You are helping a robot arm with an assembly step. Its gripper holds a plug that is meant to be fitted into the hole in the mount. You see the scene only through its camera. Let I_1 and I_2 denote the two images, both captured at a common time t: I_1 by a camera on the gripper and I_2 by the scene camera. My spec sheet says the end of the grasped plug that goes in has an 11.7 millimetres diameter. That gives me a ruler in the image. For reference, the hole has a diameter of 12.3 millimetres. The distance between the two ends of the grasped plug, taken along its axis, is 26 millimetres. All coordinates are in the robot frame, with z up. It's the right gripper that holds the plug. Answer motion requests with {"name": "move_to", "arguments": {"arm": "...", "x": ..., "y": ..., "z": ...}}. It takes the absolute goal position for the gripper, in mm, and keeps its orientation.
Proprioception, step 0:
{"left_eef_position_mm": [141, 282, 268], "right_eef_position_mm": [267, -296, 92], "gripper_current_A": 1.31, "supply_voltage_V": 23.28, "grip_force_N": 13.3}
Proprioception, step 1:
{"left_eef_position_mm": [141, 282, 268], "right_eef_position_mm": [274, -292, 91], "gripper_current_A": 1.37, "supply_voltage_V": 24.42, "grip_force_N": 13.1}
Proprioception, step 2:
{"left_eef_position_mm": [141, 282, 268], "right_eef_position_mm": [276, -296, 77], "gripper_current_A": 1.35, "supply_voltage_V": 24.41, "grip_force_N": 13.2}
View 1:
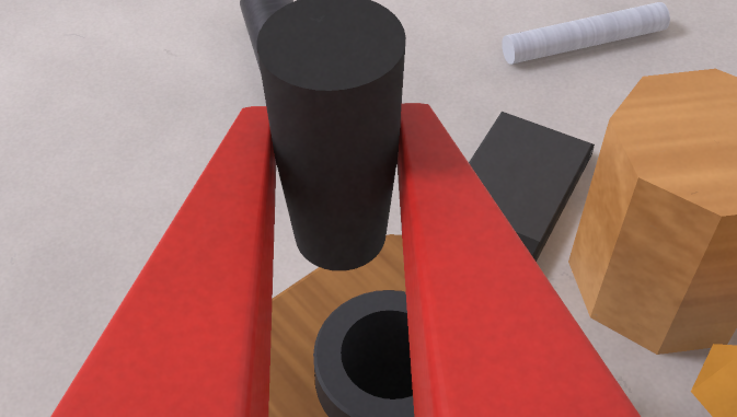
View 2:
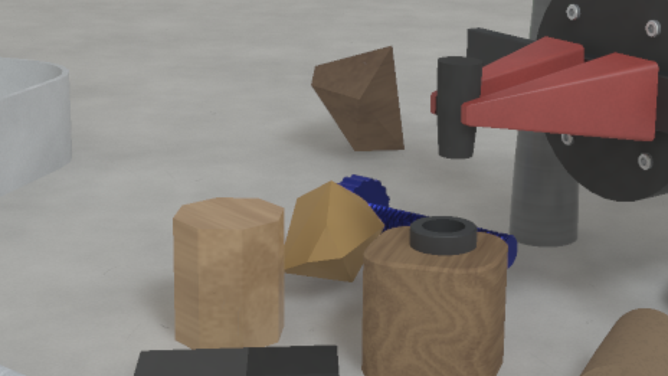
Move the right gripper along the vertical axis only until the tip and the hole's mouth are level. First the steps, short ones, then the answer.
Now at [276, -296, 77]
Move by [0, 0, -22]
x: 276 + 0 = 276
y: -296 + 0 = -296
z: 77 - 22 = 55
Answer: {"name": "move_to", "arguments": {"arm": "right", "x": 276, "y": -296, "z": 55}}
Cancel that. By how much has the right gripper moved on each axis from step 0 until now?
[9, 0, -15]
